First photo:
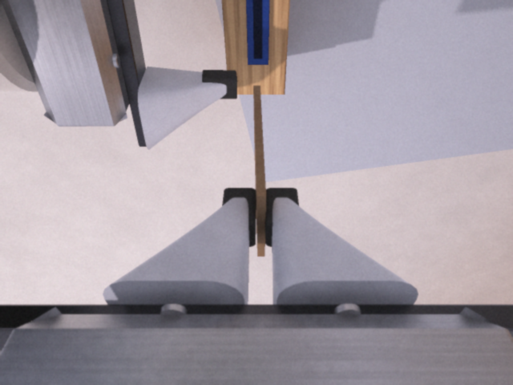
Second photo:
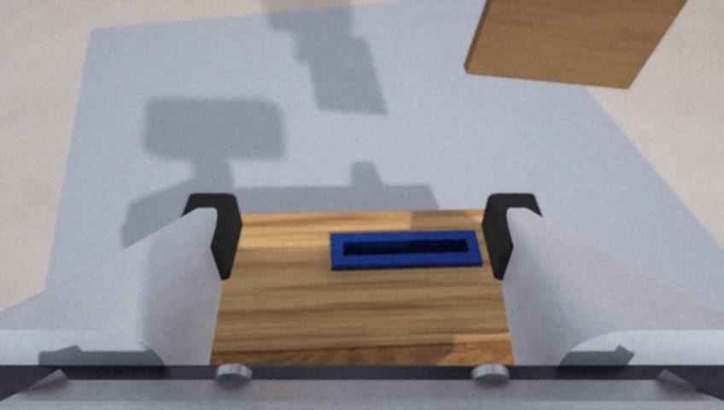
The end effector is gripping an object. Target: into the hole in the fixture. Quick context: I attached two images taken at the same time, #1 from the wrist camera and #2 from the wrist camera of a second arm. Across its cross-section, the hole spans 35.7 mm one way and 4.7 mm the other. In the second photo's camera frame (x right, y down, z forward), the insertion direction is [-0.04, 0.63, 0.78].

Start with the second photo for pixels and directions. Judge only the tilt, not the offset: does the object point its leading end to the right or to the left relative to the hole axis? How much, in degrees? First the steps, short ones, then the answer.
Leading end at (546, 78)
10 mm back along its center line: (570, 31)
If it were straight, that would be at (565, 32)
The difference has a component of 5.0 px to the right
At about 5.81 px/mm, that's 5.0 / 5.81 = 0.9 mm
Its tail end leans asin(0.9 / 10) = 5° that way, so its leading end points to the left
Answer: 5° left
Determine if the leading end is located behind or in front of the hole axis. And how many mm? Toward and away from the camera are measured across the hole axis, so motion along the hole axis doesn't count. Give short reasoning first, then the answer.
The second photo: leading end at (546, 78), hole at (406, 247)
The first photo: leading end at (257, 121), hole at (257, 22)
Let g be the gap along the axis, d the offset away from the second photo's camera, and s the offset to the right in the second photo
s ≈ 19.4 mm
In the second photo it looks 37.7 mm out along the axis: 0.57 g + 0.82 d - 0.1 s = 37.7
In the first photo it looks 1.6 mm across the axis (right is positive): 0.94 d - 0.34 s = 1.6
Solving: g = 57.0 mm, d = 8.7 mm
Answer: 8.7 mm behind
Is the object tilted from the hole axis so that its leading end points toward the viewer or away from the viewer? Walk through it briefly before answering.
If it were straight, the object would be seen about 57° from end-on
It's seen about 62° from end-on
Its tail end leans 62 - 57 = 5° away from the viewer, so its leading end points toward the viewer
Answer: toward
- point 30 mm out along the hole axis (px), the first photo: (256, 44)
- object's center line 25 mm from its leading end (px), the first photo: (258, 163)
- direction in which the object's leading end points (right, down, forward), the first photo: [-0.03, -0.77, 0.64]
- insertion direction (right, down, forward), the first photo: [0.01, -0.69, 0.72]
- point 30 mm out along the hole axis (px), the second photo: (420, 175)
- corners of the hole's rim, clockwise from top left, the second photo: (342, 241), (466, 238), (469, 252), (343, 255)
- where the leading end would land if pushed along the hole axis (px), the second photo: (479, 244)
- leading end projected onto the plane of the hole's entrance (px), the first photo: (258, 65)
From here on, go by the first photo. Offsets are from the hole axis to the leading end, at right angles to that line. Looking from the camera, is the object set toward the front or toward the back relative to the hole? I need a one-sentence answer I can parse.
It is set toward the back.
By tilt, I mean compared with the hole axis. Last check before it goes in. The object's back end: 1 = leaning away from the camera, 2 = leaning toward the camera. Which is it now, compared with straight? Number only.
1
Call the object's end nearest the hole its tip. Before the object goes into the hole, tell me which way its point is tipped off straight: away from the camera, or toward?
Toward
